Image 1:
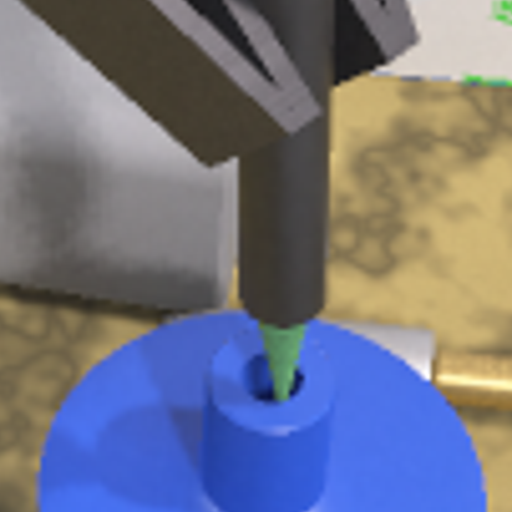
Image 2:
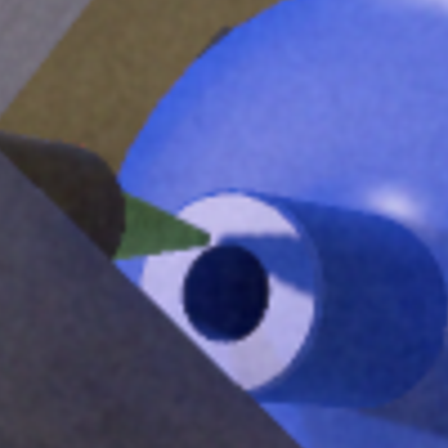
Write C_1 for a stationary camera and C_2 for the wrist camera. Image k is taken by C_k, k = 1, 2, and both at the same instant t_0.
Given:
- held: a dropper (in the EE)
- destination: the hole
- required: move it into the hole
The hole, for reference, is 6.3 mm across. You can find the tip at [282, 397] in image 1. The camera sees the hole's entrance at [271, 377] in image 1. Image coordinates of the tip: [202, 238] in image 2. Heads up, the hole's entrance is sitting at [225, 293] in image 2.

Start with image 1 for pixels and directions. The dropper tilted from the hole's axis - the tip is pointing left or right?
right
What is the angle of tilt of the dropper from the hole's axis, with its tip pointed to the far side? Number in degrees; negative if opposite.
-0.3
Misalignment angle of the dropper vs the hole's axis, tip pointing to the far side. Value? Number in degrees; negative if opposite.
-0.3
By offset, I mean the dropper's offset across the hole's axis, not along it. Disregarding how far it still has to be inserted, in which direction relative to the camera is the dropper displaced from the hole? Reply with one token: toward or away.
toward
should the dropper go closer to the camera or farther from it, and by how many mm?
farther from the camera, 3.2 mm
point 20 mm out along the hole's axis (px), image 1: [283, 254]
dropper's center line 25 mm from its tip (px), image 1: [283, 239]
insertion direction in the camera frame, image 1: [0.03, 0.68, 0.73]
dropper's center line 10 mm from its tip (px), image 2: [120, 226]
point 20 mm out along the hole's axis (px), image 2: [39, 269]
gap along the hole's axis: 1.3 mm
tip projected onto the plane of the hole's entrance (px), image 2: [213, 240]
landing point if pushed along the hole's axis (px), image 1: [281, 404]
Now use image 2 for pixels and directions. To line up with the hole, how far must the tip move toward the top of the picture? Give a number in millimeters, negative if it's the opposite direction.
-3.2
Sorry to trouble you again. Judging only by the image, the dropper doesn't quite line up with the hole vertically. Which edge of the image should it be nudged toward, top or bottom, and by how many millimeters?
Bottom, 3.2 mm
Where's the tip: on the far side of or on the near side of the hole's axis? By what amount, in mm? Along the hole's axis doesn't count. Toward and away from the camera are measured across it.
far side, 1.4 mm
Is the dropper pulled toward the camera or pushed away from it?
pushed
